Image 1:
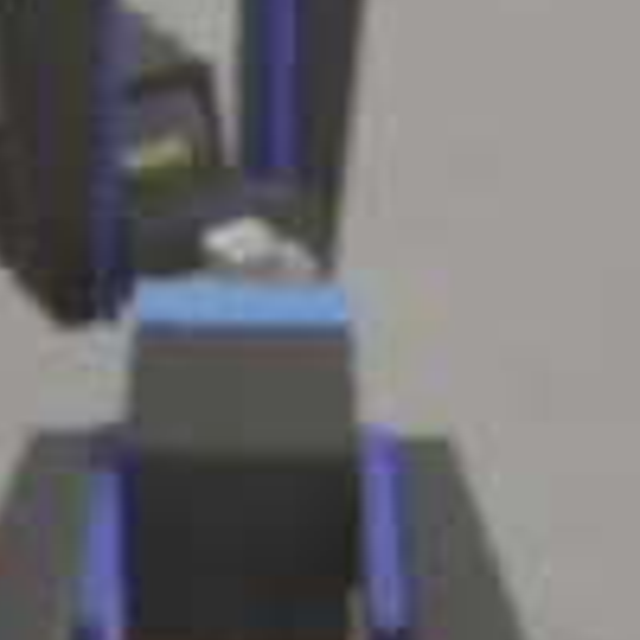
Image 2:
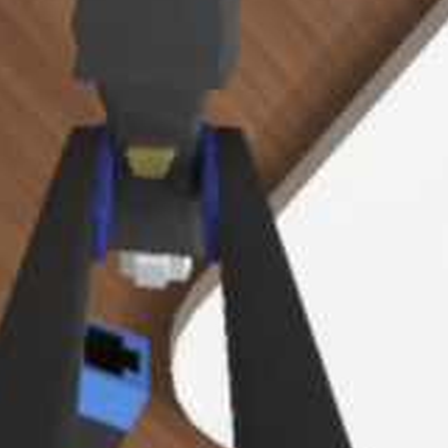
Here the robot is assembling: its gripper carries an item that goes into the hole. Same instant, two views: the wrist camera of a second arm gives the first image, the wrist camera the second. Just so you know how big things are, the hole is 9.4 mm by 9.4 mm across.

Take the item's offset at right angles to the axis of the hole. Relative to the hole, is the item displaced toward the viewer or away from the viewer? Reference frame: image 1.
Away from the viewer
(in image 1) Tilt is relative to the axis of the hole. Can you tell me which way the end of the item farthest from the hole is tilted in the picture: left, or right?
Left
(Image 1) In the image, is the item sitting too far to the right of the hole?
Yes
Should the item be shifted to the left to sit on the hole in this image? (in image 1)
Yes
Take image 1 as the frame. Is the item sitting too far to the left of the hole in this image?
No
